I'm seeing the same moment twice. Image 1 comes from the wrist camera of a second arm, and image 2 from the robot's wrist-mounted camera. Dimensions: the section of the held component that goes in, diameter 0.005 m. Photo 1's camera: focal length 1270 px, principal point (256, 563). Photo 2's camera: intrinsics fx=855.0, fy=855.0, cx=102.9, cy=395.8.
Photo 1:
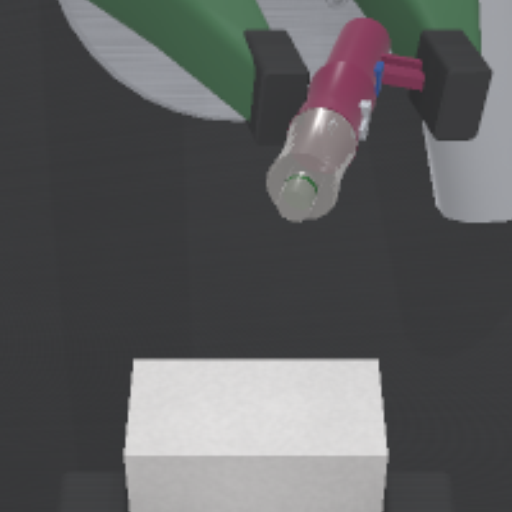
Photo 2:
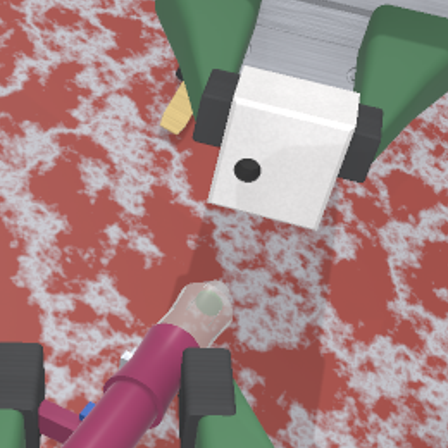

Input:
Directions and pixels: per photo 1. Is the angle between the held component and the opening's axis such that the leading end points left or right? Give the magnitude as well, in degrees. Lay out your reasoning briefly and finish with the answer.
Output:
Leading end at (293, 206)
50 mm back along its center line: (363, 46)
If it were straight, that would be at (287, 40)
The difference has a component of 75.0 px right
At about 6.04 px/mm, that's 75.0 / 6.04 = 12.4 mm
Its tail end leans asin(12.4 / 50) = 14° that way, so its leading end points left
=> left, 14 degrees

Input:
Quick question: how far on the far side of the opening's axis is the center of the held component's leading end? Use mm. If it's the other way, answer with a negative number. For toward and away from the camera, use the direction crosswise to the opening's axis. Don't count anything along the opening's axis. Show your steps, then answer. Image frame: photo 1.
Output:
Photo 1: leading end at (293, 206), opening at (307, 459)
Photo 2: leading end at (217, 291), opening at (247, 170)
Let g be the gap along the axis, d the offset away from photo 1's camera, and s the offset to the right in photo 1
s ≈ -0.6 mm
In photo 1 it looks 35.3 mm out along the axis: 0.69 g - 0.73 d = 35.3
In photo 2 it looks 21.8 mm out along the axis: 0.51 g + 0.86 d - 0.05 s = 21.8
Solving: g = 47.9 mm, d = -3.1 mm
=> -3.1

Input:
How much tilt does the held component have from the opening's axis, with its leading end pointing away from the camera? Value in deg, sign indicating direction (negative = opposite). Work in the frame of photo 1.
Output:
-1
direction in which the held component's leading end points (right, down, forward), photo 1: [-0.25, 0.71, -0.65]
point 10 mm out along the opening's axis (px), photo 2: (240, 194)
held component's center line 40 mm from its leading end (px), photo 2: (111, 430)
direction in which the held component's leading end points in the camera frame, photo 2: [0.49, -0.61, 0.62]
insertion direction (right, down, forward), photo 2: [0.26, -0.69, 0.67]
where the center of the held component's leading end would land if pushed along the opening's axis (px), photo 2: (254, 158)
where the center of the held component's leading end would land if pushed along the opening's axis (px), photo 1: (301, 438)

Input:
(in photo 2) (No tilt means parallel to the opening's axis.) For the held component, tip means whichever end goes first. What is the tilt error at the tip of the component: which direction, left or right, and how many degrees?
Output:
Right, 14°

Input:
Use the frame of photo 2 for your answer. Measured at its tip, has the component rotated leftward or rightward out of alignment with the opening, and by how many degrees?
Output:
Rightward, 14°
